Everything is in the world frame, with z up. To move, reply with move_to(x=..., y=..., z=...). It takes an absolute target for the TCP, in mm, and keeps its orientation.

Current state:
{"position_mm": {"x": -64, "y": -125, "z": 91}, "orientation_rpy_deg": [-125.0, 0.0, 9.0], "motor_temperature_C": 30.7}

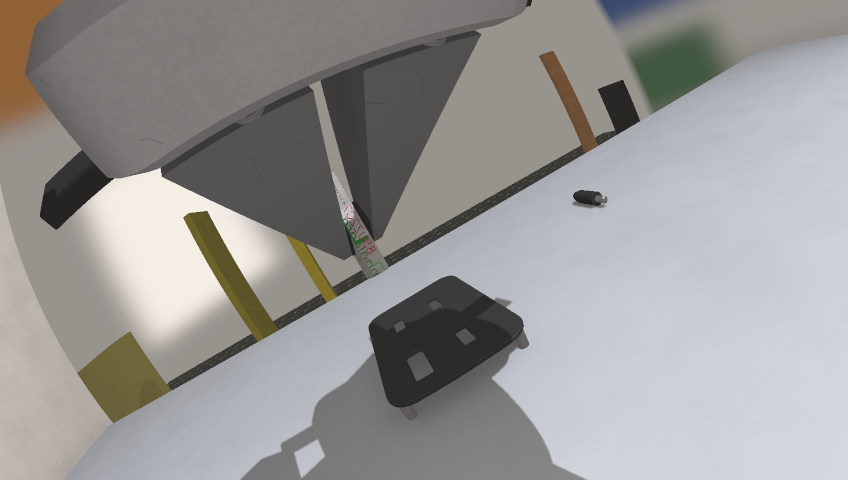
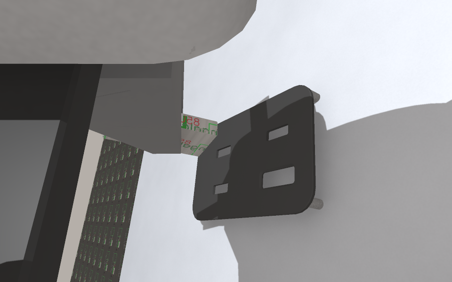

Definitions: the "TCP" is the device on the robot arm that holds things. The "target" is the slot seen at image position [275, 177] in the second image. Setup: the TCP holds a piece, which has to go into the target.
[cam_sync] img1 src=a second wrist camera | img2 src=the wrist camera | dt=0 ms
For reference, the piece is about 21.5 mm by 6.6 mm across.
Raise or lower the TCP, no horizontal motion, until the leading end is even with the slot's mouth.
move_to(x=-64, y=-125, z=44)

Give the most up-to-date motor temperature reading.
30.7 C
